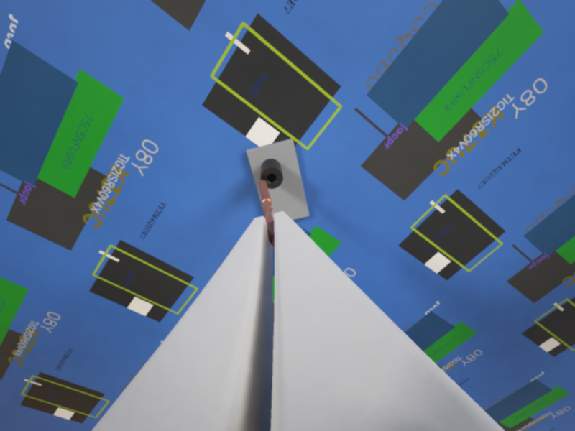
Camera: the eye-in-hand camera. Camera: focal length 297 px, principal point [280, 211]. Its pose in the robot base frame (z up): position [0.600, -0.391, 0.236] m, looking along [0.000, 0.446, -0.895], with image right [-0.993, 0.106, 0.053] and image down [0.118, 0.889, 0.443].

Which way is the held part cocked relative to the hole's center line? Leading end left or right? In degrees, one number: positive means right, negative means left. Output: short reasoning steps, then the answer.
Leading end at [262, 183]
50 mm back along its center line: [270, 220]
If it were straight, that would be at [262, 223]
The difference has a component of 8.3 px right
At about 2.22 px/mm, that's 8.3 / 2.22 = 3.7 mm
Its back end leans asin(3.7 / 50) = 4° that way, so its leading end points left
Final answer: -4
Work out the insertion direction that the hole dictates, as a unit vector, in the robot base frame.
[0.00, 0.00, -1.00]
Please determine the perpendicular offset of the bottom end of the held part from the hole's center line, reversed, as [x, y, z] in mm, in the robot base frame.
[-5.9, -0.9, 0.0]
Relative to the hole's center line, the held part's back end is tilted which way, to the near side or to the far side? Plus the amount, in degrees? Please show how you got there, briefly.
If it were straight, the held part would be seen about 21° from end-on
It's seen about 20° from end-on
Its back end leans 21 - 20 = 1° to the near side, so its leading end points to the far side
Final answer: Near side, 1°
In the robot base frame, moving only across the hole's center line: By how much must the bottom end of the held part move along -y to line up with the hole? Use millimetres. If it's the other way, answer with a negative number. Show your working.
Move right ≈ 5.8 mm, along [-1.00, 0.09, 0.00]
Move to the far side ≈ -1.4 mm, along [0.09, 1.00, 0.00]
y: 5.8 × 0.09 + -1.4 × 1.0 = -0.9 mm
Final answer: +0.9
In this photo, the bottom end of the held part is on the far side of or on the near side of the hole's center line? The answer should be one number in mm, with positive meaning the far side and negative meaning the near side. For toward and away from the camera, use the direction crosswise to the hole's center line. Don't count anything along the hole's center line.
+1.4
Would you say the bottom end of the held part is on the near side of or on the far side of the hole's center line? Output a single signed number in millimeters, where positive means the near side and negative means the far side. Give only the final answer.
-1.4
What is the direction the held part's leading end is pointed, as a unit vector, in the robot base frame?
[0.08, 0.01, -1.00]
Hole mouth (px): [271, 178]
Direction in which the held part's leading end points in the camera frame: [-0.13, -0.42, 0.90]
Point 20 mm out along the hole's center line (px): [272, 190]
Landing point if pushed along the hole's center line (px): [262, 180]
